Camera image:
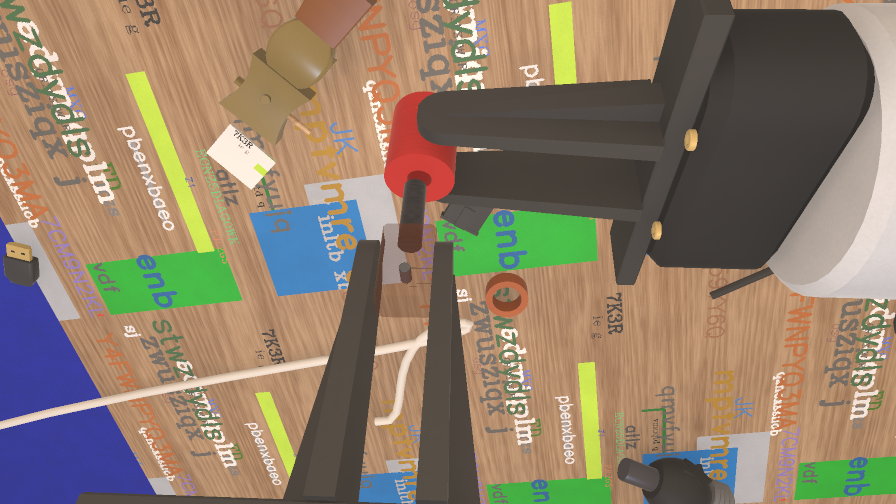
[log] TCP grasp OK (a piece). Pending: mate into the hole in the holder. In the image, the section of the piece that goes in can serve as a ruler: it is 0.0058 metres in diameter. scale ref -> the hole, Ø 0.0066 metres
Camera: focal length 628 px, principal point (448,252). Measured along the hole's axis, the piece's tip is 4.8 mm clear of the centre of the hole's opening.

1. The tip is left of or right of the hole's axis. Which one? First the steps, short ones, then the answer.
Tip at (415,186), hole at (419,179)
Gap along the axis ≈ 4.8 mm
Pushed straight in, it lands at (417,172)
Its miss has a component of 3.0 px left
Scale that way ≈ 3.85 px/mm
Offset = 3.0 / 3.85 = 0.8 mm
=> left

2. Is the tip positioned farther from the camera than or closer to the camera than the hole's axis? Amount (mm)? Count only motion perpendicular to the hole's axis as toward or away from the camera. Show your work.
Tip at (415,186), hole at (419,179)
Gap along the axis ≈ 4.8 mm
Pushed straight in, it lands at (417,172)
Its miss has a component of 6.4 px closer to the camera
Scale that way ≈ 2.62 px/mm
Offset = 6.4 / 2.62 = 2.4 mm
=> closer, 2.4 mm
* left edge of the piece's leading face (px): (404,185)
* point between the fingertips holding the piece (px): (408,249)
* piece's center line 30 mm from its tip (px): (406,282)
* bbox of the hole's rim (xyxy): [406, 170, 431, 187]
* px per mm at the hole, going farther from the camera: 2.6
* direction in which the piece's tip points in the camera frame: [0.04, -0.78, 0.62]
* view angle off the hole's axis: 48°
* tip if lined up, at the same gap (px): (417,193)
